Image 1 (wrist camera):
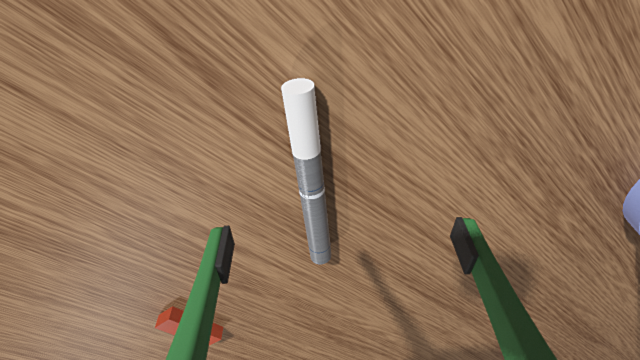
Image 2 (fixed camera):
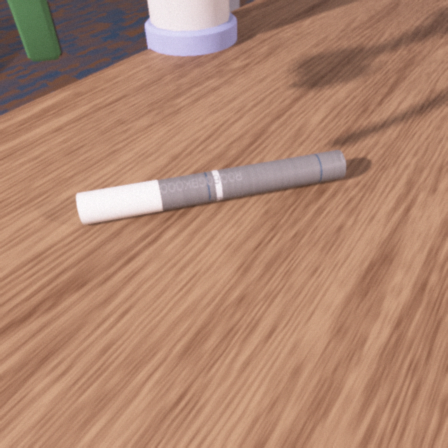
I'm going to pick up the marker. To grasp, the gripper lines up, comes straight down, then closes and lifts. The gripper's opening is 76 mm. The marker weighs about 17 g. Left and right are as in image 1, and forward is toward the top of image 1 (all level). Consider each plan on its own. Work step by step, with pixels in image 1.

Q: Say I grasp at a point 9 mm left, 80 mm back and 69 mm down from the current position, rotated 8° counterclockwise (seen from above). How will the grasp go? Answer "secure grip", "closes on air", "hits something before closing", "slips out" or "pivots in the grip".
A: Open fingertips: (256, 235) and (374, 220)
Their height above the table: 22 mm
Way in: clear.
Between the pads: nothing. They close 6 mm short of it.
Answer: closes on air

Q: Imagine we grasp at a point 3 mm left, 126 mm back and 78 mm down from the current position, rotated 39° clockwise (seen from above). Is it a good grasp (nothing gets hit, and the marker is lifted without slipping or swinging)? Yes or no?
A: Open fingertips: (280, 240) and (361, 275)
Their height above the table: 13 mm
Way in: clear.
The fingers overlap it by 3 mm from their tips.
They meet a corner or a slope.
That's too steep for friction to hold.
Answer: No
